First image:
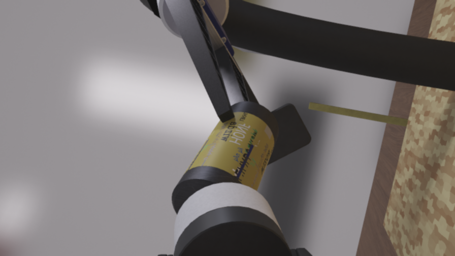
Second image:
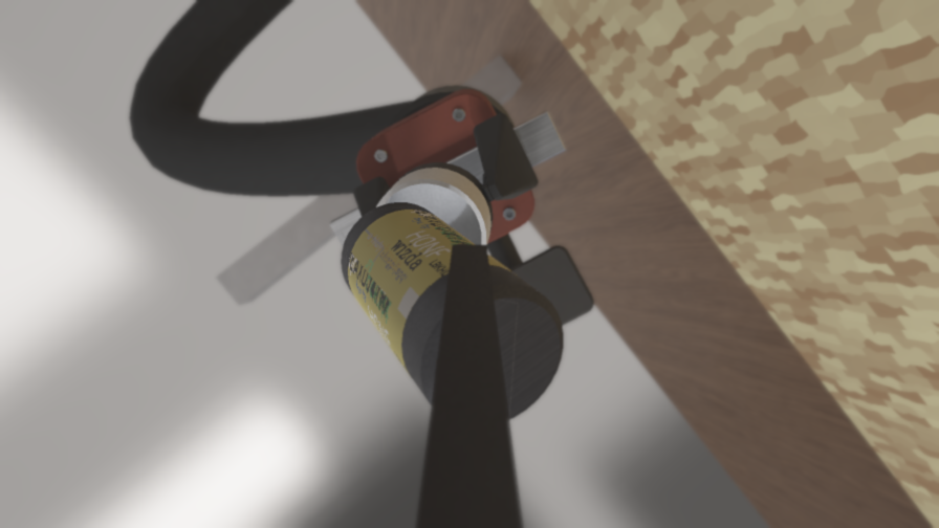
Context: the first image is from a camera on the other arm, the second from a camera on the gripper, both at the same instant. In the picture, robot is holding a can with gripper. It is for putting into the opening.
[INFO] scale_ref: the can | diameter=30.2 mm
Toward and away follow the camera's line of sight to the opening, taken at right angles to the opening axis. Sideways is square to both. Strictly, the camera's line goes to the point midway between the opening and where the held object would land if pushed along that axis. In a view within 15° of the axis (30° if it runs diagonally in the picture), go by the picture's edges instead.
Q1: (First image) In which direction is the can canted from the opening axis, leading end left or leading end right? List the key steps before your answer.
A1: Leading end at [205, 213]
50 mm back along its center line: [242, 141]
If it were straight, that would be at [199, 162]
The difference has a component of 45.5 px right
At about 2.0 px/mm, that's 45.5 / 2.0 = 22.8 mm
Its back end leans asin(22.8 / 50) = 27° that way, so its leading end points left
Final answer: Left
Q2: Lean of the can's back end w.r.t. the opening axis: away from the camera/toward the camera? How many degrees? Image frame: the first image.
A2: 13 deg toward
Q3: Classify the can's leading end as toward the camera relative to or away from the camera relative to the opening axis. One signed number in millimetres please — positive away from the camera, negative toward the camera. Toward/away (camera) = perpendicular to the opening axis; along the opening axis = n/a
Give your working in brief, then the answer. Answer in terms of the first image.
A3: The first image: leading end at [205, 213], opening at [224, 228]
The second image: leading end at [394, 254], opening at [427, 237]
Let g be the gap along the axis, d the offset away from the first image's camera, and s the offset to the right in the first image
s ≈ -6.1 mm
In the first image it looks 6.9 mm out along the axis: 0.55 g - 0.84 d - 0.04 s = 6.9
In the second image it looks -5.6 mm across the axis (right is positive): -0.78 d + 0.63 s = -5.6
Solving: g = 15.5 mm, d = 2.3 mm
Final answer: 2.3
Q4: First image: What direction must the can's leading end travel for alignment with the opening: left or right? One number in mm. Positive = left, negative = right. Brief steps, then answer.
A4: Leading end at [205, 213], opening at [224, 228]
Gap along the axis ≈ 15.7 mm
Pushed straight in, it lands at [208, 237]
Its miss has a component of 17.9 px left
Scale that way ≈ 2.94 px/mm
Offset = 17.9 / 2.94 = 6.1 mm
Final answer: -6.1
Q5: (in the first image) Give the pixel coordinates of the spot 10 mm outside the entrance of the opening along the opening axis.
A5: [221, 213]
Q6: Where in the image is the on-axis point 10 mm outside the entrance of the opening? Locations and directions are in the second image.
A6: [421, 247]
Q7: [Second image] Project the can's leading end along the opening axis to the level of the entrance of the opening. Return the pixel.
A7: [405, 237]
